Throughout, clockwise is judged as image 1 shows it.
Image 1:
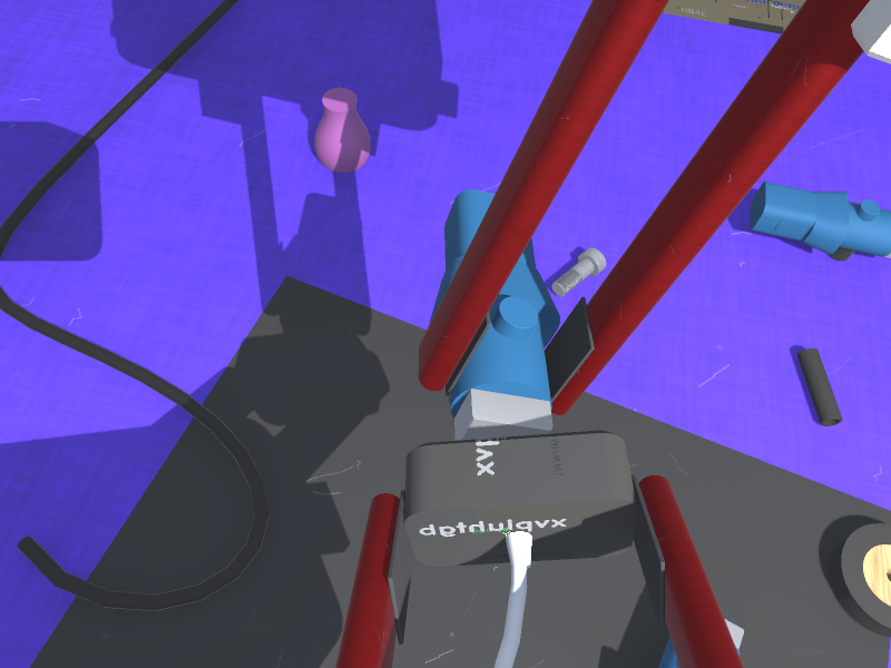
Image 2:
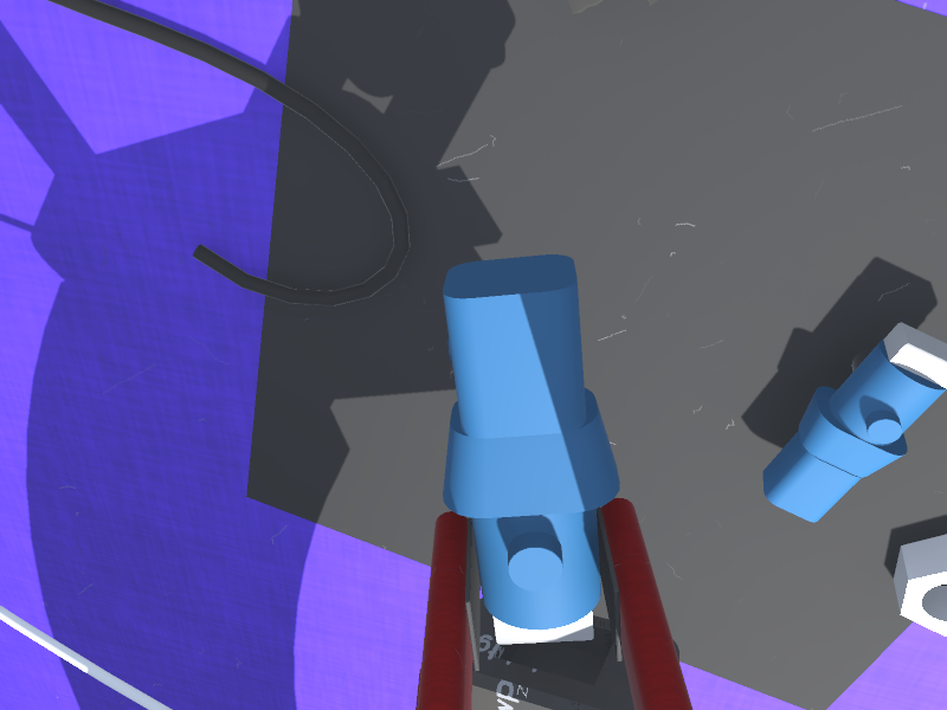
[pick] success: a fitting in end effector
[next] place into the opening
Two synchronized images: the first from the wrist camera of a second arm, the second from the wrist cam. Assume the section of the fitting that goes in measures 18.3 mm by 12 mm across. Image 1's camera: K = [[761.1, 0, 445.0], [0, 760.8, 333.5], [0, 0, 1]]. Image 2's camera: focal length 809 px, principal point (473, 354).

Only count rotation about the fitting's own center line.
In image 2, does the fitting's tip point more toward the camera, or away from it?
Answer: away
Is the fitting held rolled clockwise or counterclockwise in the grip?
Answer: counterclockwise
